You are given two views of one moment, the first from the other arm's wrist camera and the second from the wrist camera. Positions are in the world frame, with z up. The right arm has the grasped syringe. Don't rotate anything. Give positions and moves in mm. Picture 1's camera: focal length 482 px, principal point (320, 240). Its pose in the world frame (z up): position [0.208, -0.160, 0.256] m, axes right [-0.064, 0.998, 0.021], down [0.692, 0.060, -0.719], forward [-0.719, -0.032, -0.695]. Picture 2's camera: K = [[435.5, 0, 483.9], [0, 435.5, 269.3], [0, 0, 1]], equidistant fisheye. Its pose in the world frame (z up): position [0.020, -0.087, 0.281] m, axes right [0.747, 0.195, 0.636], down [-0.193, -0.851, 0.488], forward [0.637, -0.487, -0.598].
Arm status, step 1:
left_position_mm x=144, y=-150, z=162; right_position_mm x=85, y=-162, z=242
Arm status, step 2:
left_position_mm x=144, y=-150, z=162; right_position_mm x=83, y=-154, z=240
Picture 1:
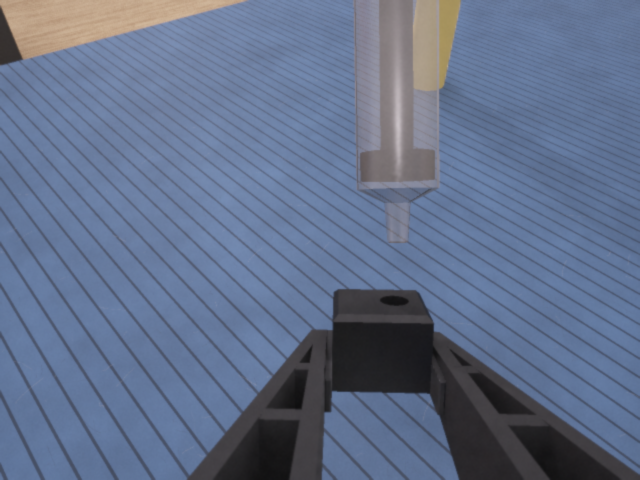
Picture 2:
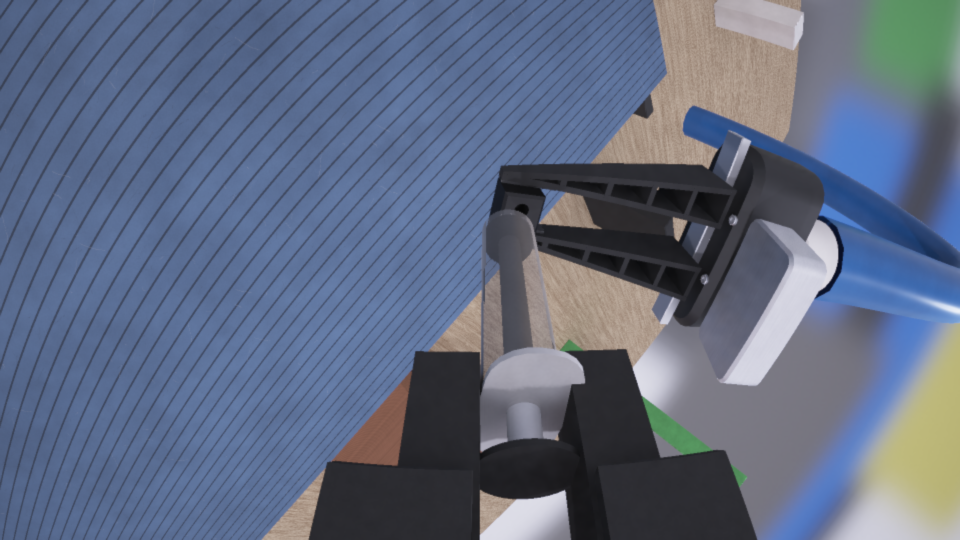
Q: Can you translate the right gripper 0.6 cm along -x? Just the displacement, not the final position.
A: x=-6, y=0, z=0
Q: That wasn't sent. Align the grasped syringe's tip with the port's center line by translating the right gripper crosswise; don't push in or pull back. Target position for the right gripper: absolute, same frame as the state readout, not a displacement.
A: x=91, y=-155, z=244
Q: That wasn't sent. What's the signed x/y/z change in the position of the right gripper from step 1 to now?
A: x=-2, y=8, z=-2
